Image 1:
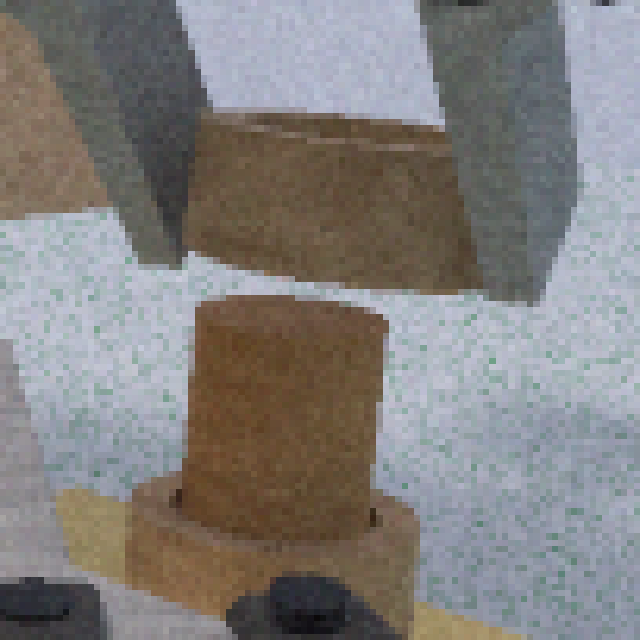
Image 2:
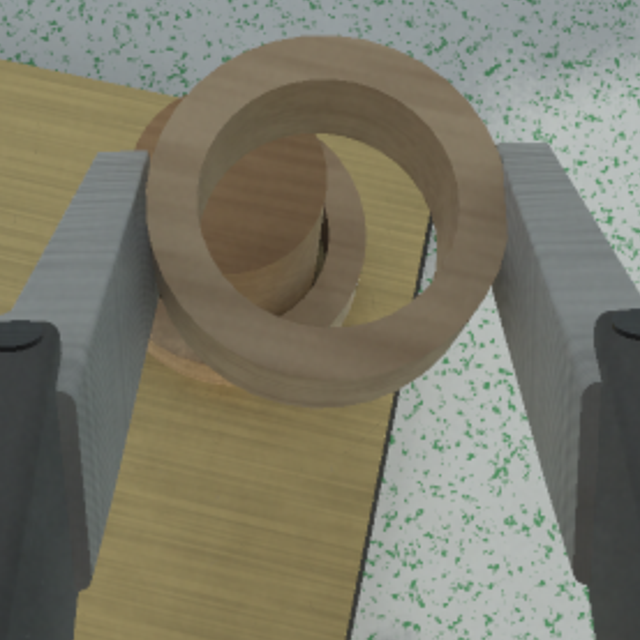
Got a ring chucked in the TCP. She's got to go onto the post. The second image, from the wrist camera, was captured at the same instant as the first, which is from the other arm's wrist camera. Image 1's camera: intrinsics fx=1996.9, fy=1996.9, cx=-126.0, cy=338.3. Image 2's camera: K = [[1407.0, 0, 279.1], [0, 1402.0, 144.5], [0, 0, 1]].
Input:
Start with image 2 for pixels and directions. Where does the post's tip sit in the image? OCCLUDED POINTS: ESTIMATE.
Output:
[228, 177]

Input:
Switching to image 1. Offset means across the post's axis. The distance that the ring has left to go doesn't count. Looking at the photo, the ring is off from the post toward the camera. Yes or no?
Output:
Yes

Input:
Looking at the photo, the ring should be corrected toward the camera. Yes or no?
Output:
No

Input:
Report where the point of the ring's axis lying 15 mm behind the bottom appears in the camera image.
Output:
[357, 139]

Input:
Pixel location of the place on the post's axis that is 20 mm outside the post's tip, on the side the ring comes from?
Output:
[303, 164]

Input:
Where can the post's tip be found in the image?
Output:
[290, 314]

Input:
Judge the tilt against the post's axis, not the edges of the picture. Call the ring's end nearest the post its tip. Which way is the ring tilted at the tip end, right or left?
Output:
Left

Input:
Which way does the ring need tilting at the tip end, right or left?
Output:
Right

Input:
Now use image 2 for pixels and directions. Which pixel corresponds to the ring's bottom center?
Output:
[318, 243]

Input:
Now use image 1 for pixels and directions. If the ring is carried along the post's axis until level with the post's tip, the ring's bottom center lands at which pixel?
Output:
[333, 342]

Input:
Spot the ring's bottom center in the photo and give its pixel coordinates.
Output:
[340, 260]

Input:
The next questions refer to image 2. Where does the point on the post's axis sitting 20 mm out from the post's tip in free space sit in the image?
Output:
[223, 124]

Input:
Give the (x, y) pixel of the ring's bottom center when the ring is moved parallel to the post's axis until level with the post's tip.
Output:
[314, 265]

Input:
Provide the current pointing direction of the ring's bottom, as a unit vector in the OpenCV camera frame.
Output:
[-0.04, 0.36, 0.93]

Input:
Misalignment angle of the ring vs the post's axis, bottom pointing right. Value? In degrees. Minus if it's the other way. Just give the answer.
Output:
-2

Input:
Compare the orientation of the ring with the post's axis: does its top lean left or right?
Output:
right
